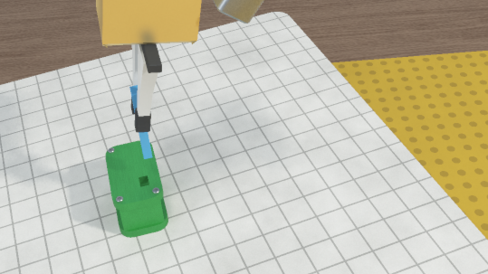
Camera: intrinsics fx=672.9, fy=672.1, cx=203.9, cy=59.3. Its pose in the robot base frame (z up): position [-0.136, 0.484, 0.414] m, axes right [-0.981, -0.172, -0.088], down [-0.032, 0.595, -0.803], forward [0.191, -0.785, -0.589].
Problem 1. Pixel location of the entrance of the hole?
(143, 181)
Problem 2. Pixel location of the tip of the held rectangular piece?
(147, 154)
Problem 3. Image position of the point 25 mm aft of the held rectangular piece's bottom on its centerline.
(142, 130)
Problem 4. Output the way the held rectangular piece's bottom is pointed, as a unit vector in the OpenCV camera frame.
[0.08, 0.78, 0.63]
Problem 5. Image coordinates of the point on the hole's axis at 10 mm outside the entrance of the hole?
(142, 171)
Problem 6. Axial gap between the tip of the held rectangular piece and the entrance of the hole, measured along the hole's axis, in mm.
21.1 mm
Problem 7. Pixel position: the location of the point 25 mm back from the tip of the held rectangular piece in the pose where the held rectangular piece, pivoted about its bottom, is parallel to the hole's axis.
(142, 129)
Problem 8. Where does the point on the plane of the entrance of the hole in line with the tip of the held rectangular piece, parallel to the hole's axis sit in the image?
(151, 174)
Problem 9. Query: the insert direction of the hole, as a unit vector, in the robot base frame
[0.00, 0.00, -1.00]
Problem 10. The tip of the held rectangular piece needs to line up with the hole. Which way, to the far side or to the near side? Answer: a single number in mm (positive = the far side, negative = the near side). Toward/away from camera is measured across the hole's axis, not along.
-5.8
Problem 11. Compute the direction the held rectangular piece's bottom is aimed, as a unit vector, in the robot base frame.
[0.02, -0.04, -1.00]
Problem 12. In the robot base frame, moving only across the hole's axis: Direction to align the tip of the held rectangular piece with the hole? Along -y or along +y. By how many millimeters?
7.7 mm +y
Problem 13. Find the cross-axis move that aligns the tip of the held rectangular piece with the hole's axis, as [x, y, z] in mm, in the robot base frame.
[3.8, 7.7, 0.0]
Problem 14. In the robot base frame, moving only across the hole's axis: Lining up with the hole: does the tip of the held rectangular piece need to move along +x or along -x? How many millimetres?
3.8 mm +x
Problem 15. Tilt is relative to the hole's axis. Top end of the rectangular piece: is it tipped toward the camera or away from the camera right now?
toward
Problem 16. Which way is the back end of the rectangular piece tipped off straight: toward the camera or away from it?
The back end is tipped toward the camera.
